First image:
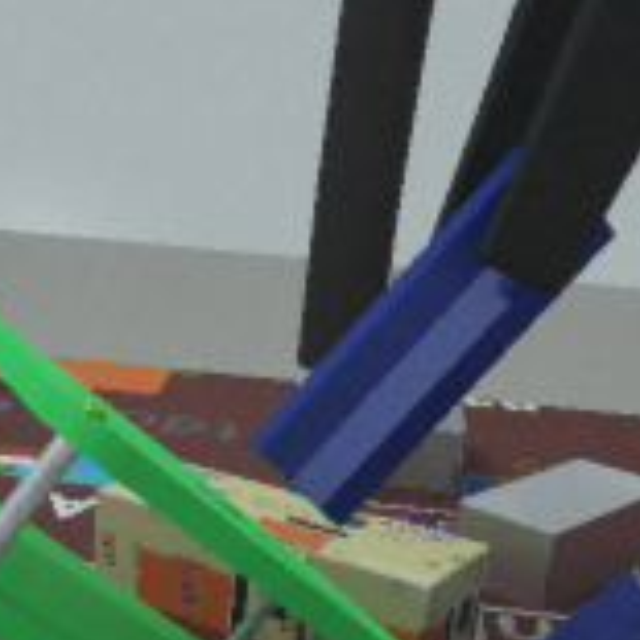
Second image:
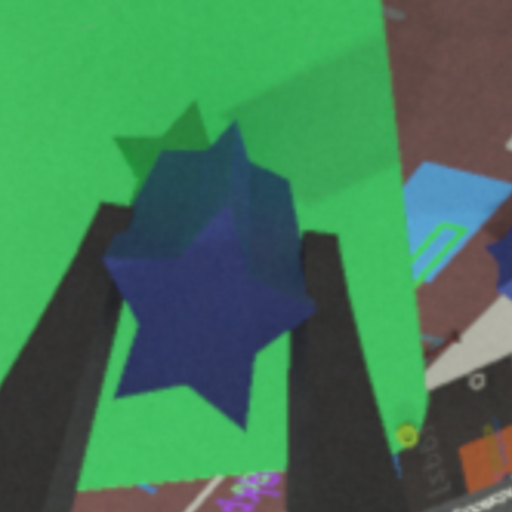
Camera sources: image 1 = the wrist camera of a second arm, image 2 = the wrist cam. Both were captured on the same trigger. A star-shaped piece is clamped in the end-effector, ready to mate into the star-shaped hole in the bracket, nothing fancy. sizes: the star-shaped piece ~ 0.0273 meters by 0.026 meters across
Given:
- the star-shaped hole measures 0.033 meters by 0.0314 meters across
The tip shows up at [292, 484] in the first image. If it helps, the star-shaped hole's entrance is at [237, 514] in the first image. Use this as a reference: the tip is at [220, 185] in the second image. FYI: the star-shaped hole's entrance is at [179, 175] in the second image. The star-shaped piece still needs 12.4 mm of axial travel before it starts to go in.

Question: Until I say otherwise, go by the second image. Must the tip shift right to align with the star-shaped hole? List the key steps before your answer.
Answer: Tip at [220, 185], star-shaped hole at [179, 175]
Gap along the axis ≈ 12.4 mm
Pushed straight in, it lands at [223, 170]
Its miss has a component of 43.8 px right
Scale that way ≈ 4.52 px/mm
Offset = 43.8 / 4.52 = 9.7 mm
So: no
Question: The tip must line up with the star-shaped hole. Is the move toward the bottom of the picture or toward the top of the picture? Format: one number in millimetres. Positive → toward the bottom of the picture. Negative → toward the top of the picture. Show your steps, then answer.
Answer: Tip at [220, 185], star-shaped hole at [179, 175]
Gap along the axis ≈ 12.4 mm
Pushed straight in, it lands at [223, 170]
Its miss has a component of 5.2 px toward the top of the picture
Scale that way ≈ 4.57 px/mm
Offset = 5.2 / 4.57 = 1.1 mm
So: +1.1
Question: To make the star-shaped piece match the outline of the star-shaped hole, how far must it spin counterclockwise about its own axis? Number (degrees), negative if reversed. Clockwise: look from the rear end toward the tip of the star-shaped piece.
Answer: +1
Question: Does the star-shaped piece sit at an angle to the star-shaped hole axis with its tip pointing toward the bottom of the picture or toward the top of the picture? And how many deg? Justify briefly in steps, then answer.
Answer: Tip at [220, 185]
50 mm back along its center line: [211, 251]
If it were straight, that would be at [205, 272]
The difference has a component of 20.7 px toward the top of the picture
At about 6.53 px/mm, that's 20.7 / 6.53 = 3.2 mm
Its rear end leans asin(3.2 / 50) = 4° that way, so its tip points toward the bottom of the picture
So: down, 4°
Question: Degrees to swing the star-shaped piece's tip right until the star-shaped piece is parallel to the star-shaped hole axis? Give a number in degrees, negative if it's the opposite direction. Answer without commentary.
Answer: +1
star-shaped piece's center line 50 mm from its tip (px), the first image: [460, 301]
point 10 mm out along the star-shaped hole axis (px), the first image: [266, 478]
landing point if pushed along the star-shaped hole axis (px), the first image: [254, 530]
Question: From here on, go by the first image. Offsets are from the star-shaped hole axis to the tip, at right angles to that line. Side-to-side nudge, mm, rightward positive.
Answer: -5.1 mm
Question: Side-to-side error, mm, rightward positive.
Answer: 5.1 mm
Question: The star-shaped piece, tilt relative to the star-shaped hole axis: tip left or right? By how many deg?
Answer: left, 4°
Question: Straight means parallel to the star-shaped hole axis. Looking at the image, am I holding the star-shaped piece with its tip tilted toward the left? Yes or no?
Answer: Yes
